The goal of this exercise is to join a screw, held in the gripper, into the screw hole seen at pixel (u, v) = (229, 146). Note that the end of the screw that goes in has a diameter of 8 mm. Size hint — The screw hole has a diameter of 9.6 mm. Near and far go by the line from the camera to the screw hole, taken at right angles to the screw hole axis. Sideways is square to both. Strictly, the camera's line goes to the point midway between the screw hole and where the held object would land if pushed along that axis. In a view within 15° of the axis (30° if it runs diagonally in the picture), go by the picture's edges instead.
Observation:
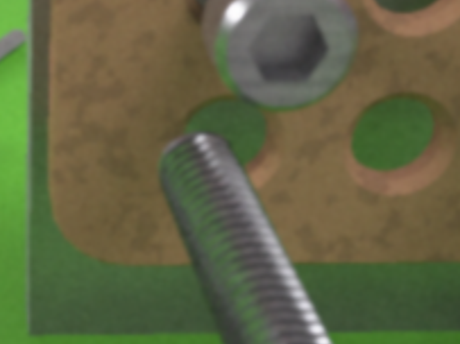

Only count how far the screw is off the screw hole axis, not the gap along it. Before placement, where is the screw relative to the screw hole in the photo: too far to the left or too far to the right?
It's too far to the left.

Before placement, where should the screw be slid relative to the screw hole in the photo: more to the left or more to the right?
It should be slid more to the right.

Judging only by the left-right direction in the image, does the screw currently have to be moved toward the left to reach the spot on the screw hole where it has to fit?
No

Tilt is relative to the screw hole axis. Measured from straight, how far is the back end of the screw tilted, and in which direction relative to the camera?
9°, away from the camera

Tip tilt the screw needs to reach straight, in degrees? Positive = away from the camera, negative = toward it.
+9°

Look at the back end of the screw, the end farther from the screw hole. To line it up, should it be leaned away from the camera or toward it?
Toward it

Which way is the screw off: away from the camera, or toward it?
toward

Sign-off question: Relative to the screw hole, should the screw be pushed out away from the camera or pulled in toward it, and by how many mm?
Out away from the camera, 5.9 mm
